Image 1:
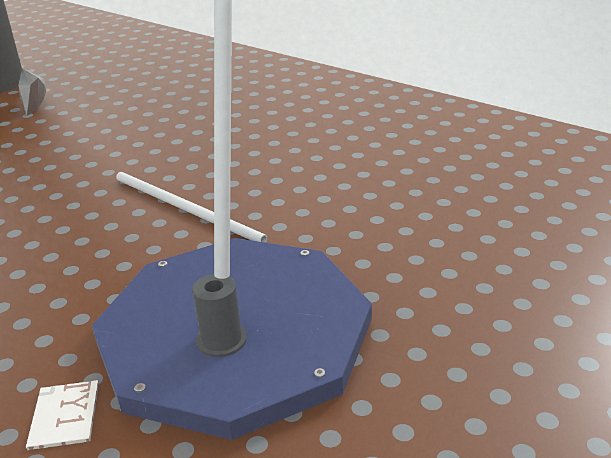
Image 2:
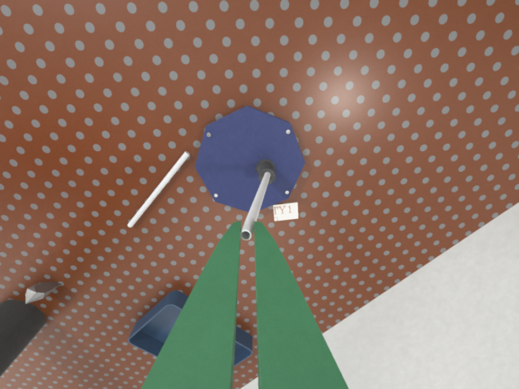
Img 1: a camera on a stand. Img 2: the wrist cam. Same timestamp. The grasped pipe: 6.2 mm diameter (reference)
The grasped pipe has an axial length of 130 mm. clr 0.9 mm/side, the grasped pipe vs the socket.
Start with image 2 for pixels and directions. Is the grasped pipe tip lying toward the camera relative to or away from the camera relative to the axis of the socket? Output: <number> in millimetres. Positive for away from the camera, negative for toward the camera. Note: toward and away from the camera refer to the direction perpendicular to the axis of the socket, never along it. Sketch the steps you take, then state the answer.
Image 2: tip at (267, 174), socket at (267, 176)
Image 1: tip at (221, 275), socket at (213, 286)
Let g be the gap along the axis, d the offset away from image 2's camera, and s the offset to the right in image 2
s ≈ 0.7 mm
In image 2 it looks -1.8 mm out along the axis: 0.35 g + 0.94 d = -1.8
In image 1 it looks 3.9 mm out along the axis: 0.81 g - 0.02 d - 0.59 s = 3.9
Solving: g = 5.2 mm, d = -3.9 mm
=> -3.9

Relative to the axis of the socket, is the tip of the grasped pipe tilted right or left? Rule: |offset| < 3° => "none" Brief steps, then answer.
Tip at (267, 174)
50 mm back along its center line: (262, 189)
If it were straight, that would be at (271, 195)
The difference has a component of 7.9 px left
At about 1.2 px/mm, that's 7.9 / 1.2 = 6.6 mm
Its tail end leans asin(6.6 / 50) = 8° that way, so its tip points right
=> Right

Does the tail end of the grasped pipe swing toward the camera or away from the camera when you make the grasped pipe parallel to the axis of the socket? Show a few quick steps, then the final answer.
Tip at (267, 174)
50 mm back along its center line: (262, 189)
If it were straight, that would be at (271, 195)
The difference has a component of 7.1 px toward the camera
At about 1.09 px/mm, that's 7.1 / 1.09 = 6.5 mm
Its tail end leans asin(6.5 / 50) = 7° that way, so its tip points away from the camera
=> Away
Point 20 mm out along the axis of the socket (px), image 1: (208, 246)
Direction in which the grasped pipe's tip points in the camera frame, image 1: [-0.05, 0.92, 0.39]
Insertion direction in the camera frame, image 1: [0.04, 0.84, 0.54]
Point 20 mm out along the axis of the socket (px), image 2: (268, 183)
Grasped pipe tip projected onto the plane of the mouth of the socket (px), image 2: (267, 173)
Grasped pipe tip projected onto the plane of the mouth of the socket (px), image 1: (223, 285)
